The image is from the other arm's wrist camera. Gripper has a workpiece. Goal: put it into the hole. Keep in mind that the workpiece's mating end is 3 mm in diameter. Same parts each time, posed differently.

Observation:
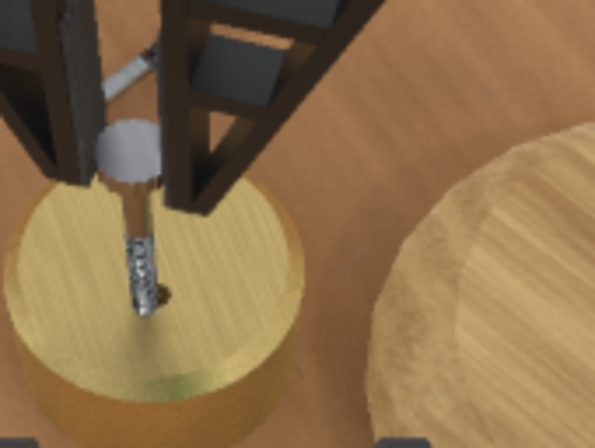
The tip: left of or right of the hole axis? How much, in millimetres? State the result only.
1.3 mm left

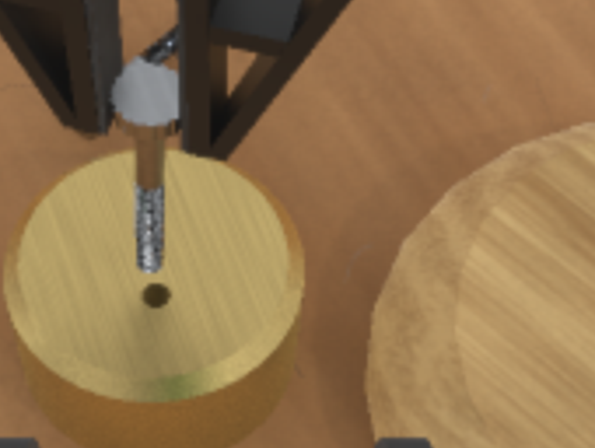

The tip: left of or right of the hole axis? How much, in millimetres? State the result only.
0.5 mm left

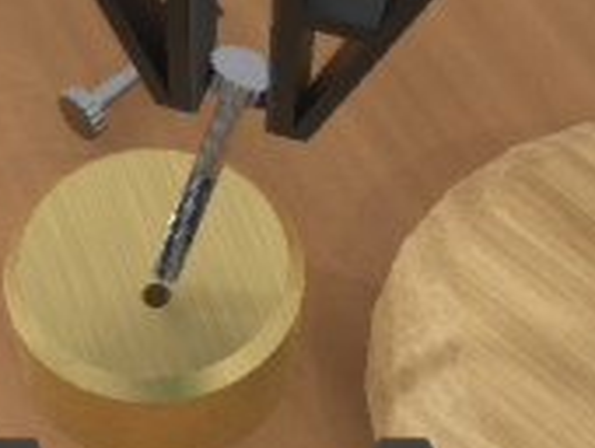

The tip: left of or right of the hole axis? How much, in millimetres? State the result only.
1.0 mm right

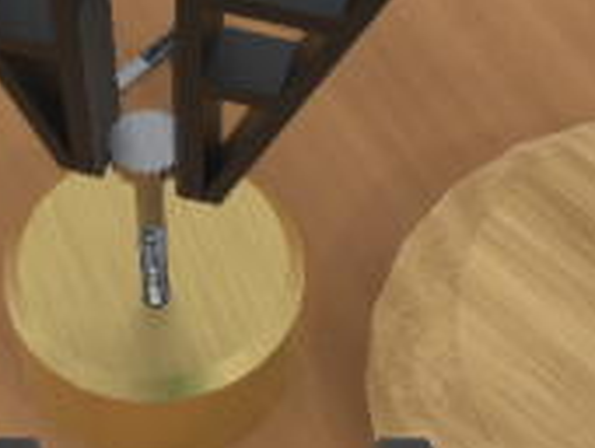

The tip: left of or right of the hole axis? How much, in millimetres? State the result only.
0.0 mm

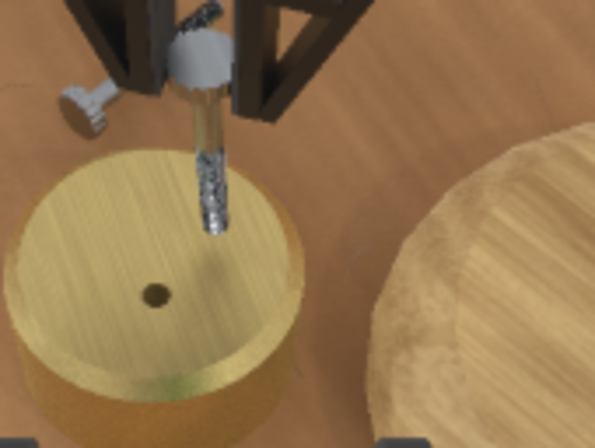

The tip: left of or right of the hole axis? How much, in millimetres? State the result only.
6.7 mm right

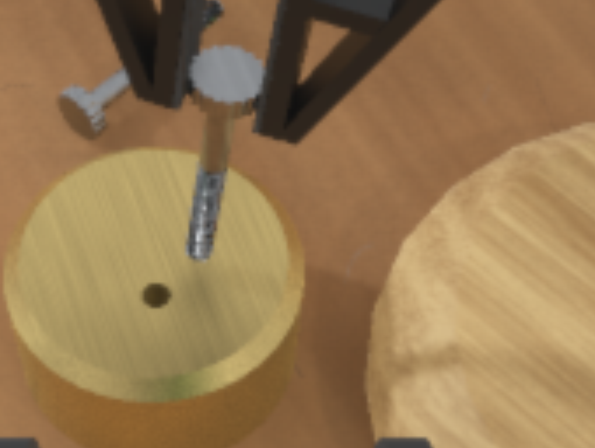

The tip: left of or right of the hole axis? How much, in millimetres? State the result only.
4.8 mm right
